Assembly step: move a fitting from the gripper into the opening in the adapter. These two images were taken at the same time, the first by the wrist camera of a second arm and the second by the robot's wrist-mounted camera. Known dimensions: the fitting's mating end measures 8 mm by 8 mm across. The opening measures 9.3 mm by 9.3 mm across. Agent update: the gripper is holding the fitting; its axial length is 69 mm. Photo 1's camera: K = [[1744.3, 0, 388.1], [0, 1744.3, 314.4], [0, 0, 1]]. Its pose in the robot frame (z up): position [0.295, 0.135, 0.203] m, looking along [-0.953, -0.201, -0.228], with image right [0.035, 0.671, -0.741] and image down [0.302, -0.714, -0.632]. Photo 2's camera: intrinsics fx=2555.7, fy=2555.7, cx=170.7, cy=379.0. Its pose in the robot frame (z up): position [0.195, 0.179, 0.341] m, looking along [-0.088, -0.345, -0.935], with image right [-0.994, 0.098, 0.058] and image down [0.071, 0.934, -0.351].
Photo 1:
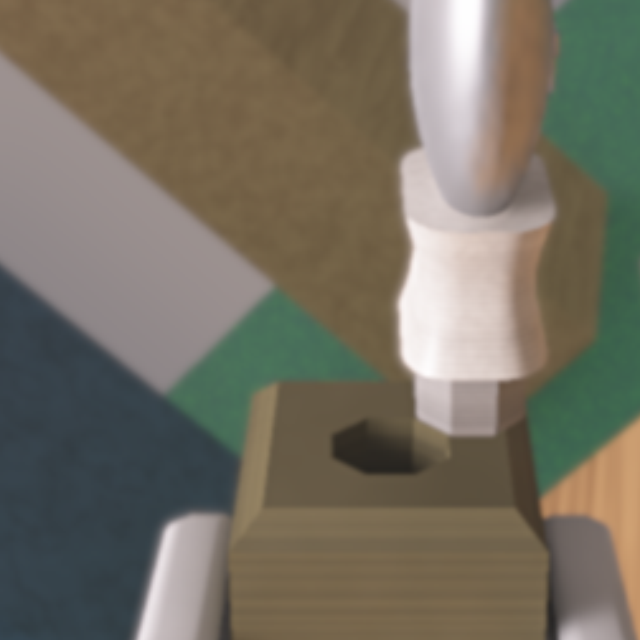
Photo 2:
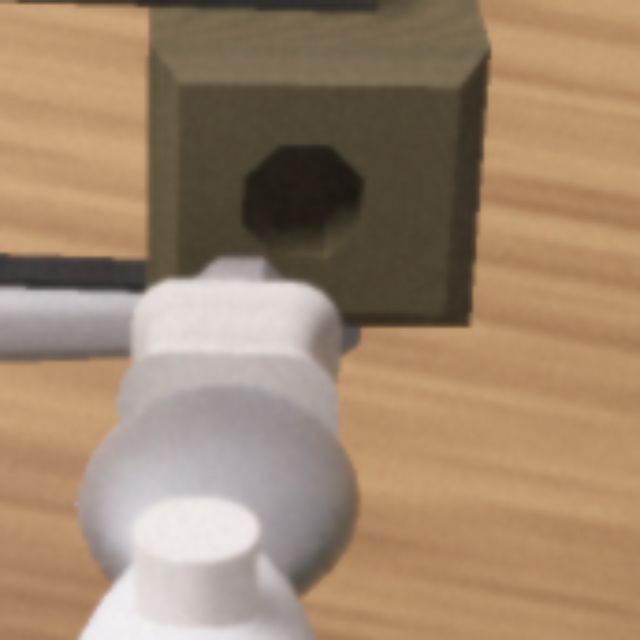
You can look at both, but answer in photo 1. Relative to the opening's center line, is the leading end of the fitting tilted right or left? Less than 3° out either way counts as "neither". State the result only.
neither
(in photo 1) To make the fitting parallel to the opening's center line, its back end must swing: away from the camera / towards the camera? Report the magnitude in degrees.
Away, 3.8°
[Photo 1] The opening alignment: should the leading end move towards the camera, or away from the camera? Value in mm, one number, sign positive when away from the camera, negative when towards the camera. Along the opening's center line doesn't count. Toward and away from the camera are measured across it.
4.5
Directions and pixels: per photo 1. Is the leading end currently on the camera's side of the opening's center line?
Yes
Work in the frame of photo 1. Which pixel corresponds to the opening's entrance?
(389, 445)
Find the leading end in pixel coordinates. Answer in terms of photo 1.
(469, 407)
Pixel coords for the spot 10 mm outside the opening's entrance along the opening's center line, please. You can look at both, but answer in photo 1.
(390, 330)
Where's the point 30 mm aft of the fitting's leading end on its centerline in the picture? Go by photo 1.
(481, 25)
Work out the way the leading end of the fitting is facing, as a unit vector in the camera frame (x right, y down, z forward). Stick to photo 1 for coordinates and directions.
[0.00, 0.88, 0.47]
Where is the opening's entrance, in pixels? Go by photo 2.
(303, 202)
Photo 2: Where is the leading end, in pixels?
(241, 304)
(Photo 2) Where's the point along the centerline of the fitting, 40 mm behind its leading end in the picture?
(208, 587)
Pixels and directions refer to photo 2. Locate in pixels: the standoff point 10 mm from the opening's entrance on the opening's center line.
(308, 256)
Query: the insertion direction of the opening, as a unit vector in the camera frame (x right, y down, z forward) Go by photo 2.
[0.01, -0.46, 0.89]
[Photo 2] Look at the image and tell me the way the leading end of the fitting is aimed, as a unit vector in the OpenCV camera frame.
[0.07, -0.46, 0.89]
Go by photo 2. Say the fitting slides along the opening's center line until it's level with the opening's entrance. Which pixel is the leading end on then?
(239, 272)
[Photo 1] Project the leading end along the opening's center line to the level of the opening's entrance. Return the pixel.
(468, 475)
